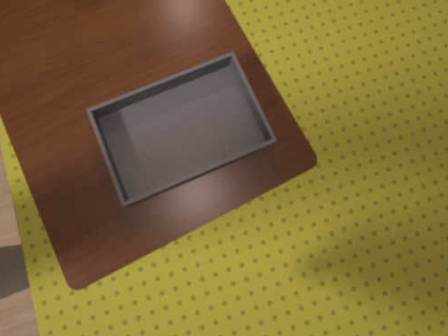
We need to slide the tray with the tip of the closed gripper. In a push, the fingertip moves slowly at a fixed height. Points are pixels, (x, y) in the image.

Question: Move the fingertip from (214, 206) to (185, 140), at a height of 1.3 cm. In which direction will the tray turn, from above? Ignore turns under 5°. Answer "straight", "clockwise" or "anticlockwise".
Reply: straight
